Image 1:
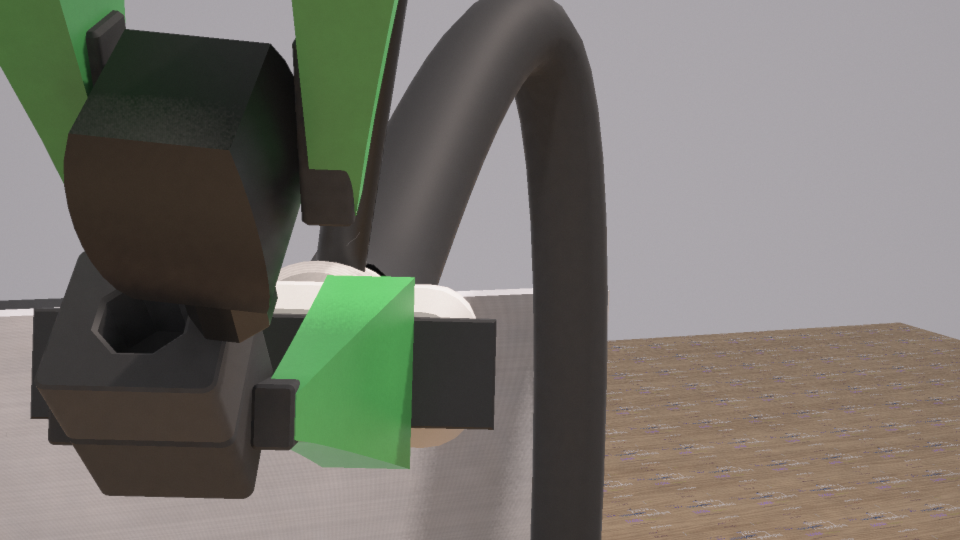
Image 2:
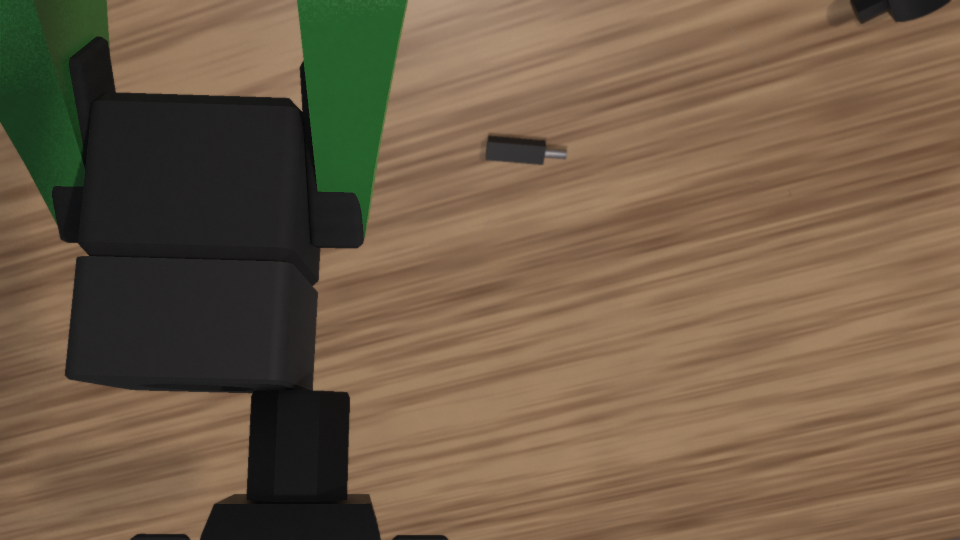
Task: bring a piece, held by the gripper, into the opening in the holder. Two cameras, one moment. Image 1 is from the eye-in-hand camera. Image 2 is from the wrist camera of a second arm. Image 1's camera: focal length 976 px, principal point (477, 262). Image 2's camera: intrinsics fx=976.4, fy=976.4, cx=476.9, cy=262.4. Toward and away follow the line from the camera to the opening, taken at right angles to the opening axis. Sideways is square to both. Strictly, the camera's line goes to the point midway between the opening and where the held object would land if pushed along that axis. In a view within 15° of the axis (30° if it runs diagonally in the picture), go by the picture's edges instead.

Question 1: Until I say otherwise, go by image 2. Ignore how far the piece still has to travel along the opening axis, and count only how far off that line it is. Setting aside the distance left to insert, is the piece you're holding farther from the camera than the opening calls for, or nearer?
Nearer

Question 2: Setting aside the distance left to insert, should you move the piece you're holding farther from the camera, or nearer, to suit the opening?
Farther

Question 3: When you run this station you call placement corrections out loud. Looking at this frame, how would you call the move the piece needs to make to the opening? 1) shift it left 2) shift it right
1
